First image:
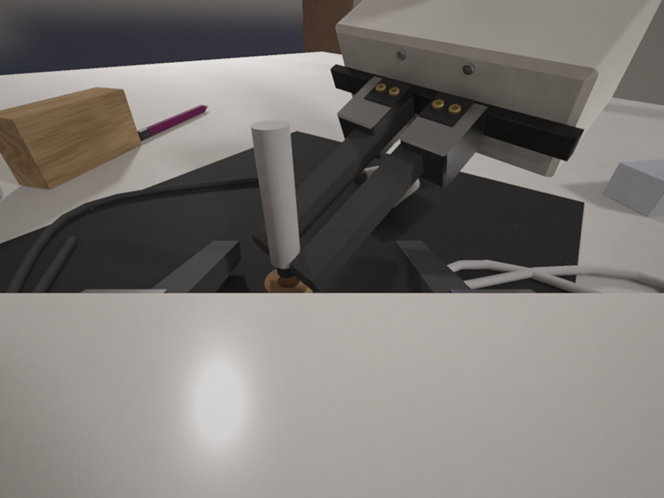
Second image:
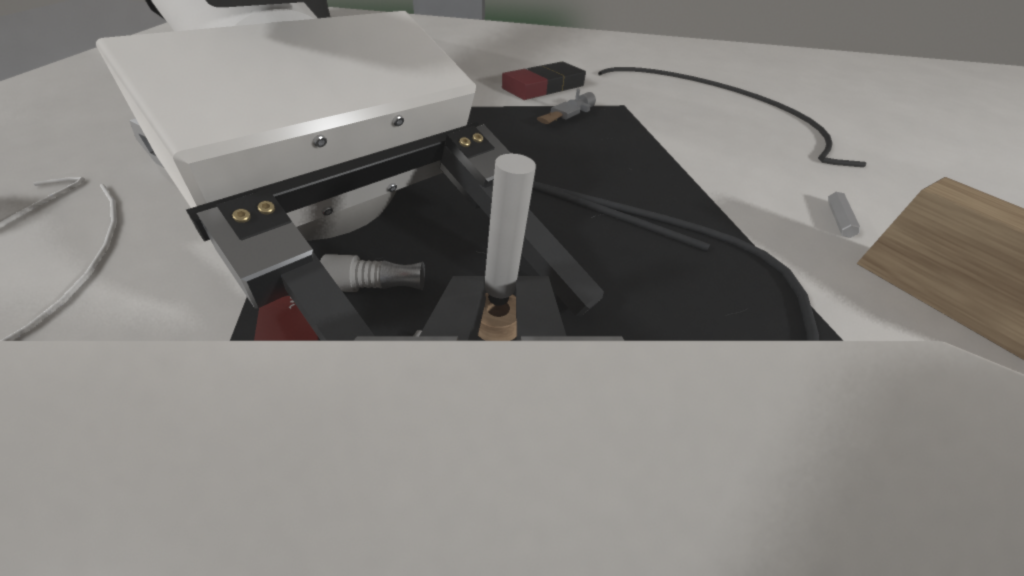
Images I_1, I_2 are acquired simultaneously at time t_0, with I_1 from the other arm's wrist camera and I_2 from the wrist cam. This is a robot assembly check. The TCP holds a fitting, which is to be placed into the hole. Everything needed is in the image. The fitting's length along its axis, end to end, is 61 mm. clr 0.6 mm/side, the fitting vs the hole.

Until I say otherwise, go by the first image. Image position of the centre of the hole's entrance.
x=288, y=280

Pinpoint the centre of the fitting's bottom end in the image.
x=287, y=272

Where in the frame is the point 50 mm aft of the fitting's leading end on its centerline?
x=274, y=159

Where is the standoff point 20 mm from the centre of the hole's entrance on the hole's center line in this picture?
x=286, y=244

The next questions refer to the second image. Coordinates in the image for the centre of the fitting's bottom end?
x=498, y=298

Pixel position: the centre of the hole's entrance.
x=498, y=308

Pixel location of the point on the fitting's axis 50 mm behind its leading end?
x=511, y=195

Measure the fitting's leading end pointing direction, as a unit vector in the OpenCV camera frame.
[-0.12, 0.70, 0.70]

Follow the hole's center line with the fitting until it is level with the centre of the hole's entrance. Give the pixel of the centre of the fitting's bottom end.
x=498, y=307

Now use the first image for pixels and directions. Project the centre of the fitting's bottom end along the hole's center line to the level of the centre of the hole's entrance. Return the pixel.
x=287, y=281

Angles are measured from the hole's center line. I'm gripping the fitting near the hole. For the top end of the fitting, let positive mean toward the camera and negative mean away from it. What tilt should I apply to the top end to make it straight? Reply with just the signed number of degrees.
3

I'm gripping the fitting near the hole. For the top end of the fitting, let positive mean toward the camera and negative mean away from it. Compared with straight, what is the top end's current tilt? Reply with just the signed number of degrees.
-3

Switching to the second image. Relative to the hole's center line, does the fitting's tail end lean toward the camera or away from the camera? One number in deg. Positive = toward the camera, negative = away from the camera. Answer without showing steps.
0
